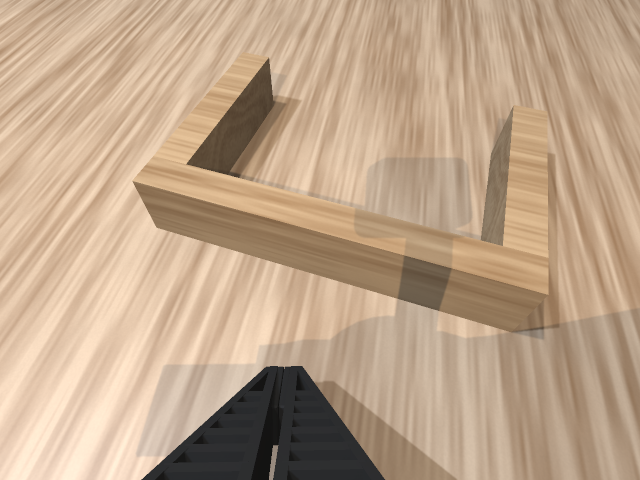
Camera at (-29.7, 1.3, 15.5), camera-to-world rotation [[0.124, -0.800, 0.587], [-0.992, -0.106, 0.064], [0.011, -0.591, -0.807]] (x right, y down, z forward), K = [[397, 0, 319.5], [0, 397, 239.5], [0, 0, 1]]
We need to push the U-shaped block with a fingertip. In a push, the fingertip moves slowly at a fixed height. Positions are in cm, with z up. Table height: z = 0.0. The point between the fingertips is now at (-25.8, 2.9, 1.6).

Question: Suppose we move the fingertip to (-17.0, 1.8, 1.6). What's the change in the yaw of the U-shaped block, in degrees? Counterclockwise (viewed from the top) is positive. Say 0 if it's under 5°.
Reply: 0

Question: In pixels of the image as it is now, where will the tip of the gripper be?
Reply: (340, 197)

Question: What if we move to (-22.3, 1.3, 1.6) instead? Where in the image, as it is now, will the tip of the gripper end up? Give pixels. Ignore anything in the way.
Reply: (340, 299)
